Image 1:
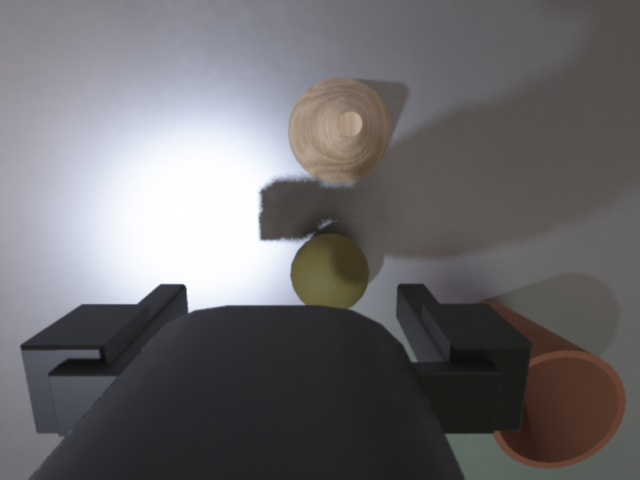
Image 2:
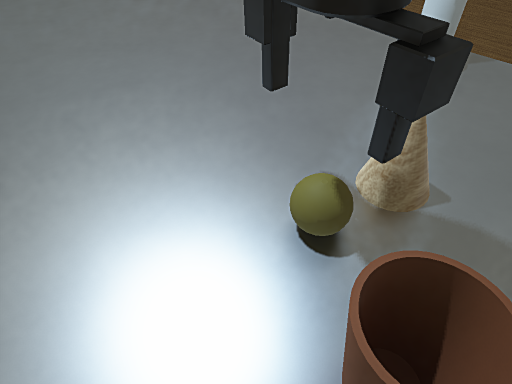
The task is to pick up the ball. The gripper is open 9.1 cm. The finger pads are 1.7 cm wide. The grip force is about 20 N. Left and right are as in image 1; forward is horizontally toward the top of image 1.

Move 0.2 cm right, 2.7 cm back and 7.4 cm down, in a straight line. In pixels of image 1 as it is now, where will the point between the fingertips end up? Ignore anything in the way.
[302, 297]

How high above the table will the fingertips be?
1.6 cm

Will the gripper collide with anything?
No

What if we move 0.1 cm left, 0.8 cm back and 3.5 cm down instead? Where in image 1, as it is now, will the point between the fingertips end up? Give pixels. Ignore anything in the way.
[294, 289]

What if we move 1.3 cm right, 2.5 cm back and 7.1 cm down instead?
[321, 295]
